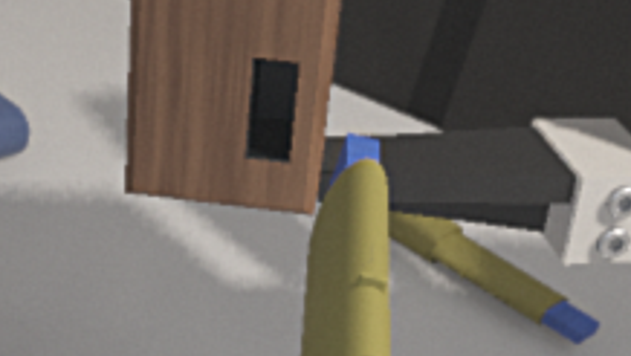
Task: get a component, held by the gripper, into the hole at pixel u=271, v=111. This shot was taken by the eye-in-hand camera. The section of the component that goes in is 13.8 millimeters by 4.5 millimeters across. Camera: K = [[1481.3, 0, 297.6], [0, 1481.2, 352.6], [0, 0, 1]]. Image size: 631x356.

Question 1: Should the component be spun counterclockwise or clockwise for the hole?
Counterclockwise

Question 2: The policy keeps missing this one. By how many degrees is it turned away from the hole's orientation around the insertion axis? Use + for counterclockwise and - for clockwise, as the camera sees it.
-11°

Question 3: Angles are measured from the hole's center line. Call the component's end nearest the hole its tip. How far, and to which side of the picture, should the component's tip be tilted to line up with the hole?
2° to the right

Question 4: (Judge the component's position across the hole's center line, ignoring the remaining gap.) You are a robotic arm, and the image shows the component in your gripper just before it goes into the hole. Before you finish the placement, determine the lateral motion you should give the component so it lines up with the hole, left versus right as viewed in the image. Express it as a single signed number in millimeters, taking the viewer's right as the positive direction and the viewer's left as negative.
-12.4 mm

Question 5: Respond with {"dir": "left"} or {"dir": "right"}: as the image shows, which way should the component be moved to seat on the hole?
{"dir": "left"}

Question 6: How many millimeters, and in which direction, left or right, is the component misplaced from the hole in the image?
12.4 mm, right

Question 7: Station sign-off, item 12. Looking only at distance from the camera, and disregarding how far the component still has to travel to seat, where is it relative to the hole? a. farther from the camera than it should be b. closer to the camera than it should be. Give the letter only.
a
